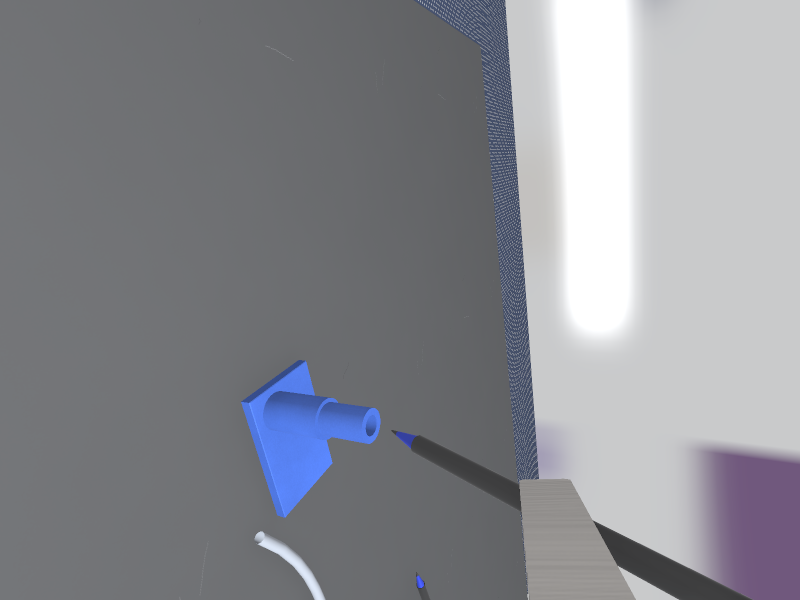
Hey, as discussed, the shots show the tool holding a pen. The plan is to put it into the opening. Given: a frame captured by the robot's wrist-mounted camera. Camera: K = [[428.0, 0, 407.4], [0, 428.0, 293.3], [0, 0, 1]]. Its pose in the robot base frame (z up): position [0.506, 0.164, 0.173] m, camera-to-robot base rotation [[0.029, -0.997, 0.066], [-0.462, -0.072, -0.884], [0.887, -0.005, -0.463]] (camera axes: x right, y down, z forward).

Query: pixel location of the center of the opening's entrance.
(371, 425)

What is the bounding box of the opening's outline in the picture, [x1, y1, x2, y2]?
[365, 415, 376, 436]

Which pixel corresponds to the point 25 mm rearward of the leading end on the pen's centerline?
(429, 450)

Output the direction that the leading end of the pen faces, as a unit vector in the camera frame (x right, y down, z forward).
[-0.64, -0.08, 0.76]

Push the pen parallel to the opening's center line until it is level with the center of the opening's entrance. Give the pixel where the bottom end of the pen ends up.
(370, 427)

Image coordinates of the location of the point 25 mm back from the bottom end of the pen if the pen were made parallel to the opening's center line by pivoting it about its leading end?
(442, 439)

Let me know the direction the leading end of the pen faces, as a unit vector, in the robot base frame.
[0.11, -0.37, -0.92]

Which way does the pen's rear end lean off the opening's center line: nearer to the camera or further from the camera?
nearer

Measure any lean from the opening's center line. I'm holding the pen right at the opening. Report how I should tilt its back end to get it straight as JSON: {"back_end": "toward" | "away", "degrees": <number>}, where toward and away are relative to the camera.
{"back_end": "away", "degrees": 20}

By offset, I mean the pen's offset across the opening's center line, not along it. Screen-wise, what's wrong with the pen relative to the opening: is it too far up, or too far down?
It's too far down on the screen.

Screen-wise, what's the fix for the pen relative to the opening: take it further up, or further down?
Take it further up on the screen.

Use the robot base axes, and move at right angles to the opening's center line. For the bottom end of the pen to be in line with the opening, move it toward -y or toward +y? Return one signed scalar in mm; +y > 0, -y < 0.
-1.1

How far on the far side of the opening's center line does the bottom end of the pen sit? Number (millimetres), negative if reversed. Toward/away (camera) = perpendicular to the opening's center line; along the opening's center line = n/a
-0.9

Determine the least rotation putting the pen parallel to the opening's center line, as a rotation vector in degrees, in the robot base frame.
[22, 6, 0]

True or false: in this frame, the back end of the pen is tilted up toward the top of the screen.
False

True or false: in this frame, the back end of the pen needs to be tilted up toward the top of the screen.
True
